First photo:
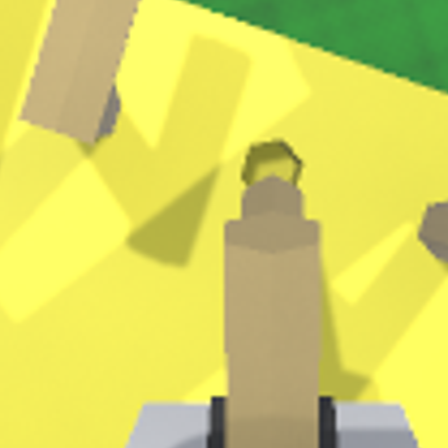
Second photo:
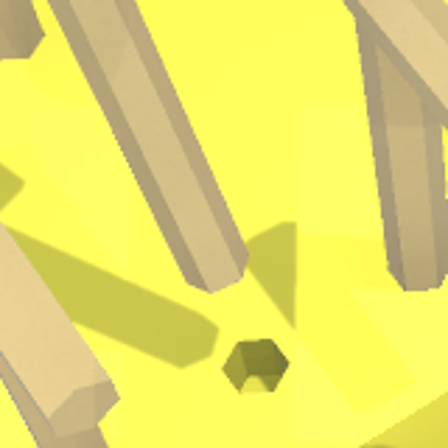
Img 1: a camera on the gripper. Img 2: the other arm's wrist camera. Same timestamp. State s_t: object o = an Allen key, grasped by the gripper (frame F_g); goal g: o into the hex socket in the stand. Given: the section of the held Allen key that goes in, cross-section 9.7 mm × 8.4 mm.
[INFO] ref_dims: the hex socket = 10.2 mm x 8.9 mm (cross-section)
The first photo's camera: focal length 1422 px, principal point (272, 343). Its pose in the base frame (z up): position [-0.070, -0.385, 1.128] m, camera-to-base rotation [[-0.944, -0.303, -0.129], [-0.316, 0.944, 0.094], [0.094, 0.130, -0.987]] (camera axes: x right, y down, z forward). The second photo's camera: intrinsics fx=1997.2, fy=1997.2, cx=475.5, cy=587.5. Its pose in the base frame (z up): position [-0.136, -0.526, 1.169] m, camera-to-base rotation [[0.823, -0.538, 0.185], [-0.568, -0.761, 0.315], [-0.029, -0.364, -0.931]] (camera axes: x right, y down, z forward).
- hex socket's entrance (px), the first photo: (272, 170)
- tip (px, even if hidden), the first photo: (272, 204)
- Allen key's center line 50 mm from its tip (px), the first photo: (272, 368)
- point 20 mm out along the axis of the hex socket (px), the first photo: (285, 171)
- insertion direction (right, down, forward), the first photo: [-0.09, -0.13, 0.99]
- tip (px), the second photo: (219, 271)
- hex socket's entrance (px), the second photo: (255, 366)
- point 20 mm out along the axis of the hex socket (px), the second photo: (236, 298)
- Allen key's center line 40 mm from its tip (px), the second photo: (111, 42)
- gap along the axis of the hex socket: 0.020 m
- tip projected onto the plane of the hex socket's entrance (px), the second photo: (239, 341)
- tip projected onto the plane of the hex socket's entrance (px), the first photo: (260, 200)

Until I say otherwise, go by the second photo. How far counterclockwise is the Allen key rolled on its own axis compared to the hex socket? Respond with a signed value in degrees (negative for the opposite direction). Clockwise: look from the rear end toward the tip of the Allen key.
19.4

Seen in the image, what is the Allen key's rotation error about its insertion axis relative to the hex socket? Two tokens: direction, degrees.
anticlockwise 19.4

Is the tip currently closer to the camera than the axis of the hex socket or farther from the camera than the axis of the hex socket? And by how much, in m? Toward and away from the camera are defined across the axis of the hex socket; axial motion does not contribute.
farther, 0.005 m

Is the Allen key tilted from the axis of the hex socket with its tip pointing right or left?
right

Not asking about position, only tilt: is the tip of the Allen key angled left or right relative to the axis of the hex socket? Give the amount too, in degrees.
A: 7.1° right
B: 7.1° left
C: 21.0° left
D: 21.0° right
A

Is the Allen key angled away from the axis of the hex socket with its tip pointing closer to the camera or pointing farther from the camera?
closer

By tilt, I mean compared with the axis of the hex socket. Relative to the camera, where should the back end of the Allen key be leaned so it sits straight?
Toward the camera
